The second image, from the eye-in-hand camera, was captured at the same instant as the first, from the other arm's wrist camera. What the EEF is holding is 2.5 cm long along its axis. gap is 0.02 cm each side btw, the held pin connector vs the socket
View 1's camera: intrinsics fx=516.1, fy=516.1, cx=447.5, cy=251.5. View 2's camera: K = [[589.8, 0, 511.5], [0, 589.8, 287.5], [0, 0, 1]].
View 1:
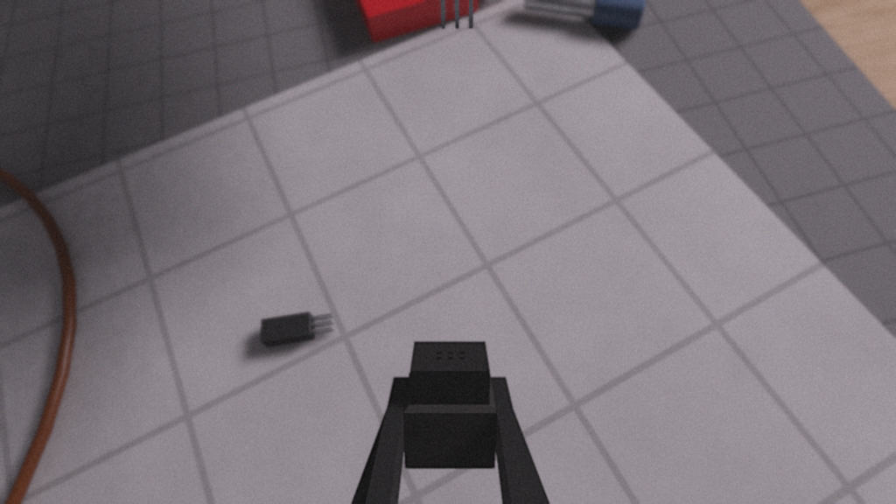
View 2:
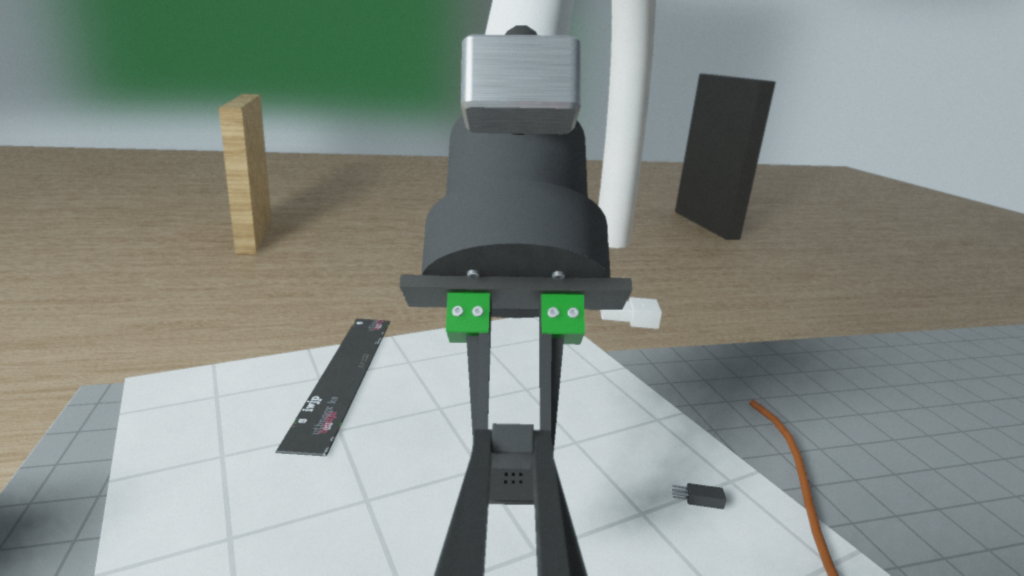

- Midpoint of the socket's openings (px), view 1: [449, 355]
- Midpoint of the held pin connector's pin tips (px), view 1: [457, 28]
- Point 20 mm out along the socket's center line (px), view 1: [449, 270]
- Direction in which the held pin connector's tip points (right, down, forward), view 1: [0.02, 0.93, 0.38]
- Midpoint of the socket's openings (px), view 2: [513, 478]
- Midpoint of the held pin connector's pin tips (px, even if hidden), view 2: [509, 460]
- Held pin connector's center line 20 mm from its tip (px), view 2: [512, 443]
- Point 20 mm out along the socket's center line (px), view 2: [513, 475]
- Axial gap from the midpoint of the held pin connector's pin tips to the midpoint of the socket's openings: 68 mm
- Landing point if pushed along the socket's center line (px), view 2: [509, 474]
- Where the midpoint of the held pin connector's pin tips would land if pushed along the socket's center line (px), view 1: [455, 357]
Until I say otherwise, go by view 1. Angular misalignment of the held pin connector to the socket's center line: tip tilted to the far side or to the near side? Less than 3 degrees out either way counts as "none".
Far side
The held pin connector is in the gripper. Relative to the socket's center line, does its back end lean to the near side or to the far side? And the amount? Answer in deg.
Near side, 6 degrees
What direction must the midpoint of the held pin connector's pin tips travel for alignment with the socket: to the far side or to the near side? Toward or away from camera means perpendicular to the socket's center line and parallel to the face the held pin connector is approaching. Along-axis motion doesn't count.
Far side
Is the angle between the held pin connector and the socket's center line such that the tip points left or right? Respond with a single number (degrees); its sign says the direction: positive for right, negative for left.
1
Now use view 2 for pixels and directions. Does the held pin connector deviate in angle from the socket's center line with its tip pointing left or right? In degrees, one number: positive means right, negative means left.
-1
